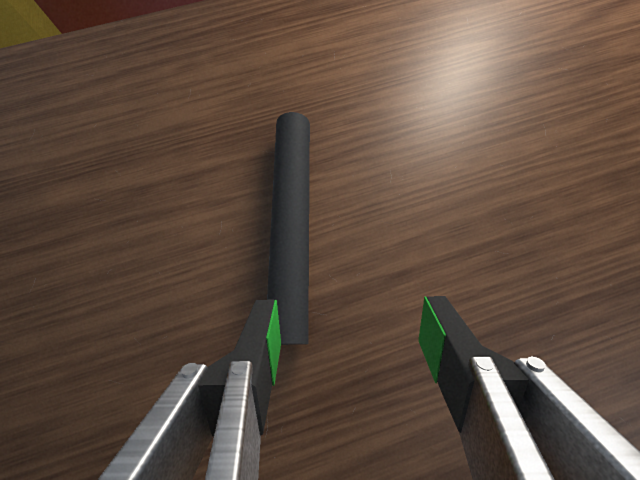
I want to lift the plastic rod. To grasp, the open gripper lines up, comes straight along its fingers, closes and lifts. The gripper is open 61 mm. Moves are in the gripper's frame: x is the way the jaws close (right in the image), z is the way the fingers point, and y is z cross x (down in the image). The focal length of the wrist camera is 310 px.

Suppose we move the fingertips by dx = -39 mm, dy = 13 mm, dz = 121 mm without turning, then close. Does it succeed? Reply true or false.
false

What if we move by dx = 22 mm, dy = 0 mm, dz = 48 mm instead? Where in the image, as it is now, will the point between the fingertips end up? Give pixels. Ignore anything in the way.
[381, 264]

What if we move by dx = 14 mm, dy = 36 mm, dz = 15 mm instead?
[372, 355]

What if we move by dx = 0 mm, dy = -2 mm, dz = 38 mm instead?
[344, 271]

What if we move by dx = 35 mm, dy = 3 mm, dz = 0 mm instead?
[430, 324]

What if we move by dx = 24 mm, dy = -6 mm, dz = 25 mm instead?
[393, 276]

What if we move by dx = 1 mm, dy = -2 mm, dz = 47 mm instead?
[344, 262]

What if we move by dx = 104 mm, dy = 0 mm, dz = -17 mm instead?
[632, 345]
